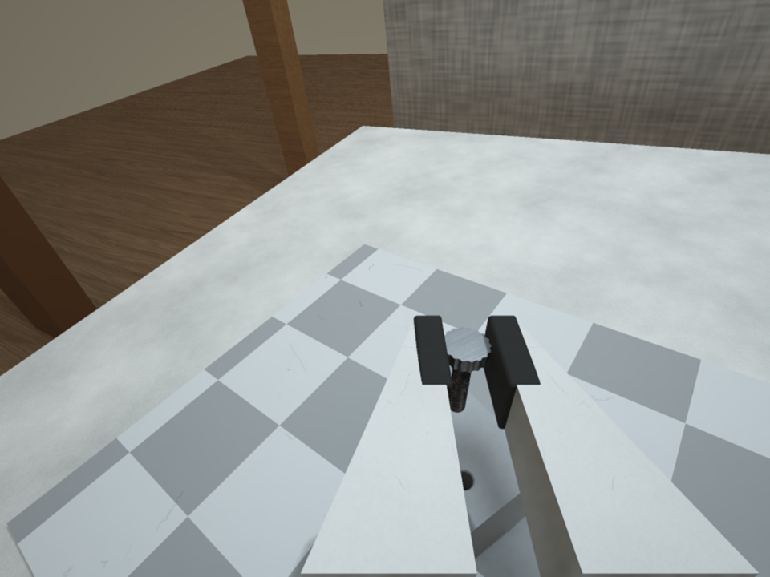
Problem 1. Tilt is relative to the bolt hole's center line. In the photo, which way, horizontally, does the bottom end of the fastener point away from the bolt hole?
Left
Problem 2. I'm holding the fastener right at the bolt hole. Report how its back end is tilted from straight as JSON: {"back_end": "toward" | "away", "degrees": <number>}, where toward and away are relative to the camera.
{"back_end": "away", "degrees": 3}
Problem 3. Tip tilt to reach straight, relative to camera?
3° away from the camera.
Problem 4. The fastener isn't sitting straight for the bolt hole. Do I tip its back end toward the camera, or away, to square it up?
Toward
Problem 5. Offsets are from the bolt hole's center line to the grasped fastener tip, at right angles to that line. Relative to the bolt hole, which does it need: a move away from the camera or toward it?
toward
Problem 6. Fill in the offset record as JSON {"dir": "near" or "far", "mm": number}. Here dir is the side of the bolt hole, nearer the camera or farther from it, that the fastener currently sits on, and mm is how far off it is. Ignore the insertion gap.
{"dir": "far", "mm": 11.6}
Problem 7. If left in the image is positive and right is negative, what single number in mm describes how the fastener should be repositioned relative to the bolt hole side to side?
-3.0 mm
